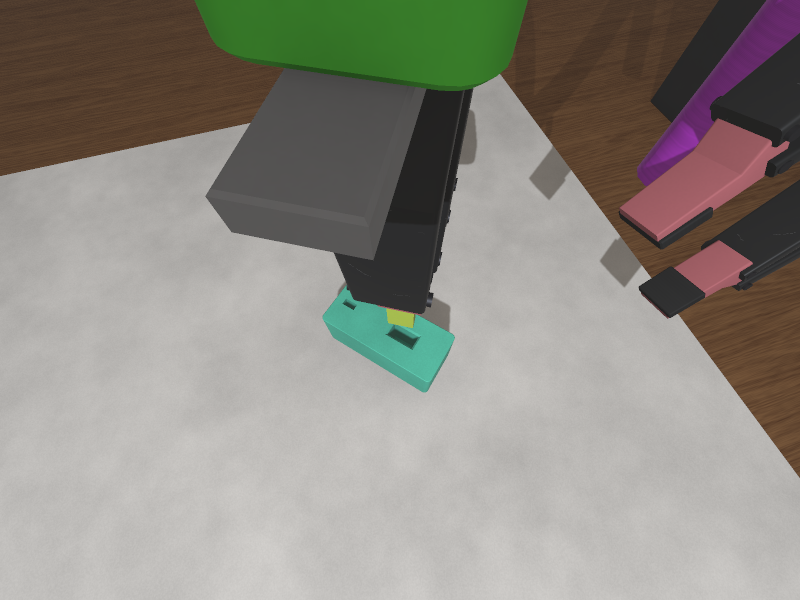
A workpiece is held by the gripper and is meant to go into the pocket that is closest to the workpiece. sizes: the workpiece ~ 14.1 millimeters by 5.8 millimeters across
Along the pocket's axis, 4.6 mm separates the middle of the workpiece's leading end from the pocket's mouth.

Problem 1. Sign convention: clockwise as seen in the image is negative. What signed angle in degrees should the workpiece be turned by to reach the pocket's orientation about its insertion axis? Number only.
-19
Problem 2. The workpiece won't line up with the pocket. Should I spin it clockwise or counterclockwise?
Spin it 19° clockwise.
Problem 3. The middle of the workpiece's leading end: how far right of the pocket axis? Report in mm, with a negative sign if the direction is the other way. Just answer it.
-1
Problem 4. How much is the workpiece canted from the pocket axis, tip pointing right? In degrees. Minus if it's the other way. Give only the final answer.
0
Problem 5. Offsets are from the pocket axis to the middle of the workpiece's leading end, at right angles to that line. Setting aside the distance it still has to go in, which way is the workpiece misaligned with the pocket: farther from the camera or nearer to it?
Farther
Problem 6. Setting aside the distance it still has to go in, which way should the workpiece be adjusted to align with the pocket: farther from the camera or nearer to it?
Nearer
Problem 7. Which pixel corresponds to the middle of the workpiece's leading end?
(401, 320)
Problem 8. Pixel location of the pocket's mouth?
(403, 334)
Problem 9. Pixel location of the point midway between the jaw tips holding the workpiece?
(405, 285)
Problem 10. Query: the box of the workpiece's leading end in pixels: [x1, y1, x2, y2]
[387, 313, 415, 328]
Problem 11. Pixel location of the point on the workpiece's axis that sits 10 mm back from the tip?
(401, 313)
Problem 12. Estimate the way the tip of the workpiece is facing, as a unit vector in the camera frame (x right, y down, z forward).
[0.01, 0.44, 0.90]
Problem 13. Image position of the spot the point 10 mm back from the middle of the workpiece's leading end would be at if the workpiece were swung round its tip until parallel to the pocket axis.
(401, 313)
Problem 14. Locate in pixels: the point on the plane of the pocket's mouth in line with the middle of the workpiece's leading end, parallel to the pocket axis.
(401, 324)
